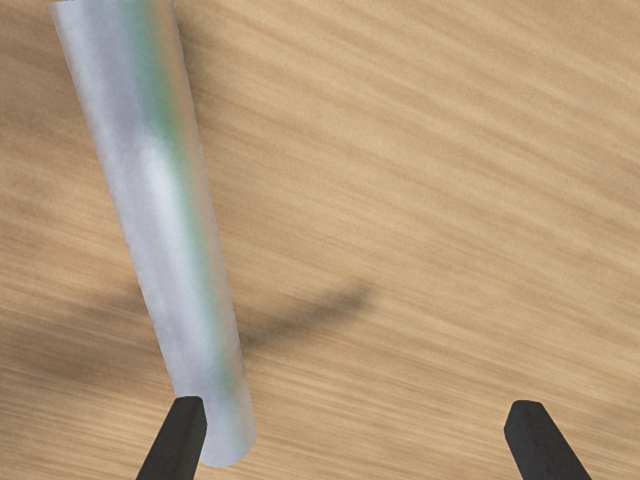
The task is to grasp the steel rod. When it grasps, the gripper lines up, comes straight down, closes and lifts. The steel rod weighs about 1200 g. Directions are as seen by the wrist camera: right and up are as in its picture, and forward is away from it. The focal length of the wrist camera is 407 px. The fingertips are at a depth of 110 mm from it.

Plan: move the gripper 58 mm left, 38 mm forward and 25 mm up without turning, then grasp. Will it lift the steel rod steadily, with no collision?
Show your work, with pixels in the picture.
Open fingertips: (76, 298) and (300, 300)
Their height above the table: 28 mm
Way in: clear.
The fingers overlap it by 4 mm from their tips.
They meet a corner or a slope.
That's too steep for friction to hold.
Answer: No

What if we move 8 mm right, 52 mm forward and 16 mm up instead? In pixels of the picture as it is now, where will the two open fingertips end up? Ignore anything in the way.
(261, 316) and (467, 318)
